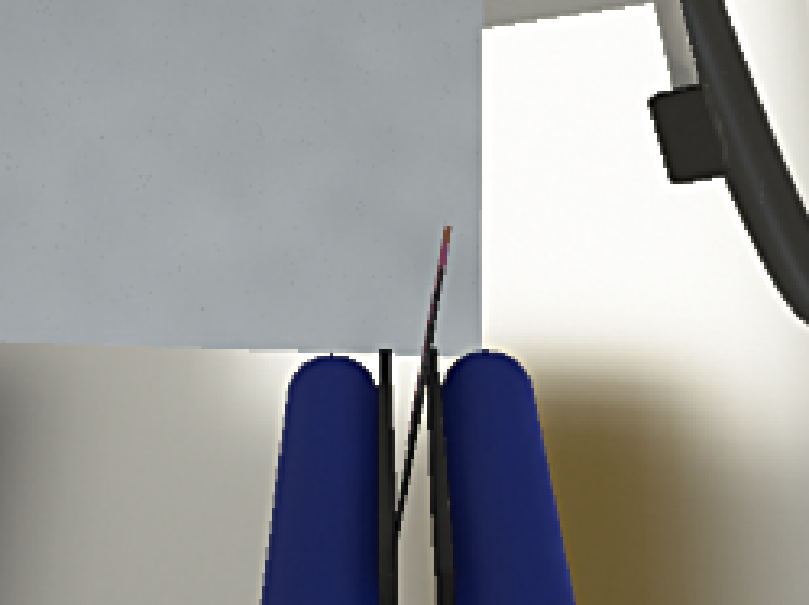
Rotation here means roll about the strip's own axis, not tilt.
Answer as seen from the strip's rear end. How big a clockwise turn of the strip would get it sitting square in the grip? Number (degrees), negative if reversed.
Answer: -11
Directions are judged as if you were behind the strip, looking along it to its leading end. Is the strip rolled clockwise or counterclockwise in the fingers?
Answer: clockwise
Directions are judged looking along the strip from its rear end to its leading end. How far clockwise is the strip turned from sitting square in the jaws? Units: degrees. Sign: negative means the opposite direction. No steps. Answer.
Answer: 11
